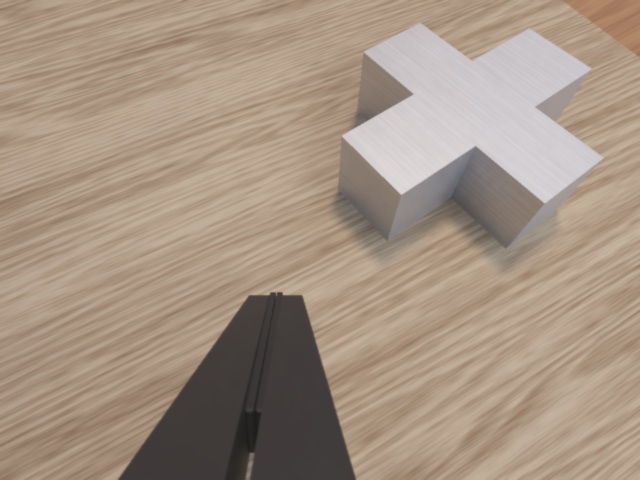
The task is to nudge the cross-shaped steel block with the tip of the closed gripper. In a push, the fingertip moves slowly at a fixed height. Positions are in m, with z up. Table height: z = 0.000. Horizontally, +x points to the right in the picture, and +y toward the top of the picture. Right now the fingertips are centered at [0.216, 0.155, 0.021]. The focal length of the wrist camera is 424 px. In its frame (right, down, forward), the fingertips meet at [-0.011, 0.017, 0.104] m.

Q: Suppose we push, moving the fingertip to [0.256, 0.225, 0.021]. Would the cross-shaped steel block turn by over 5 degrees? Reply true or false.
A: true

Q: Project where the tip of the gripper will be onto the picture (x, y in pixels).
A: [410, 104]

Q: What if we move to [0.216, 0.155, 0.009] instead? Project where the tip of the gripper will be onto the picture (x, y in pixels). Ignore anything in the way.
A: [278, 323]

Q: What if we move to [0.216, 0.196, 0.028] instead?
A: [282, 158]

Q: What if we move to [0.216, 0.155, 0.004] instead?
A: [282, 327]
